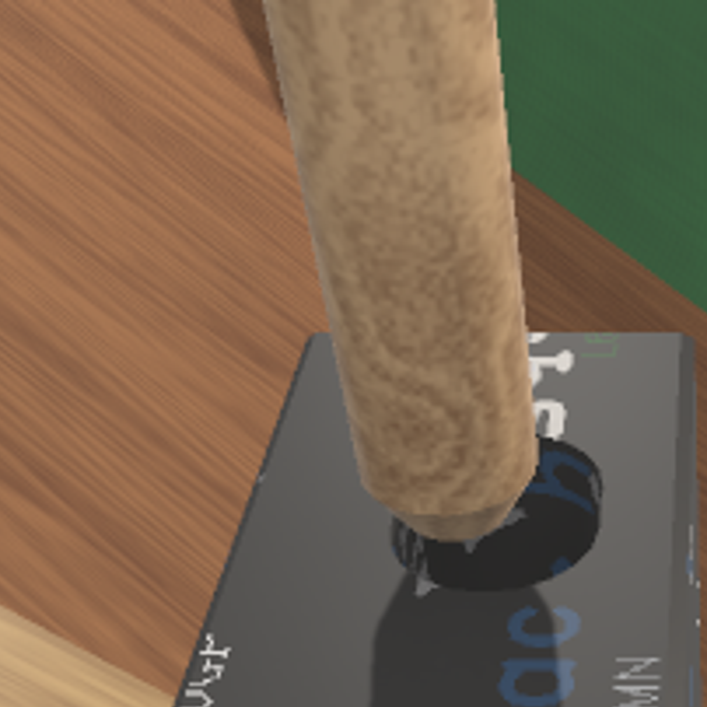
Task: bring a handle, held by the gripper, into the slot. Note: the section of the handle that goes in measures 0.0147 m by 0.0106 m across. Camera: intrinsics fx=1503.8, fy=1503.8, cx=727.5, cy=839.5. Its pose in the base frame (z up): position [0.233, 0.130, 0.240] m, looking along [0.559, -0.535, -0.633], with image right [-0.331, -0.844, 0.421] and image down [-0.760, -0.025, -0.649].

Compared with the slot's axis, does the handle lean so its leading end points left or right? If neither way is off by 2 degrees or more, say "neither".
neither
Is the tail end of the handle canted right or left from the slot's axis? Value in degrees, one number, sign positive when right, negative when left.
0
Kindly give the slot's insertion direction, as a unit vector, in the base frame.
[-0.10, -0.41, -0.91]
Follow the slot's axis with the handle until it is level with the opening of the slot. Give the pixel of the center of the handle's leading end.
(461, 530)
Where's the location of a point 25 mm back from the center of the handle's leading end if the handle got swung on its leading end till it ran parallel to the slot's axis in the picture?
(390, 80)
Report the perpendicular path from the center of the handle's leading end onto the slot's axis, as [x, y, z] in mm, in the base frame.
[1.6, -2.6, 1.0]
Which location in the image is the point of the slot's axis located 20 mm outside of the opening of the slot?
(457, 204)
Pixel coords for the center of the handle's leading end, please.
(456, 497)
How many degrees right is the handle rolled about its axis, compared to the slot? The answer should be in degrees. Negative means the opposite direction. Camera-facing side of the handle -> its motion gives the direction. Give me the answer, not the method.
7
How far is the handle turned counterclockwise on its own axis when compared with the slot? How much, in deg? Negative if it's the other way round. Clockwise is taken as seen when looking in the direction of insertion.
7
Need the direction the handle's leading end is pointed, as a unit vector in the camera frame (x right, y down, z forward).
[-0.01, 0.66, 0.75]
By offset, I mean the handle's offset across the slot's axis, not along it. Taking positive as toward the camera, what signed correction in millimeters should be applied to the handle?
-2.0 mm
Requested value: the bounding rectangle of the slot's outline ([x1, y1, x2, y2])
[390, 433, 602, 591]
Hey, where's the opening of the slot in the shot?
(498, 507)
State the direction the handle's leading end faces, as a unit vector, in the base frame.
[-0.08, -0.41, -0.91]
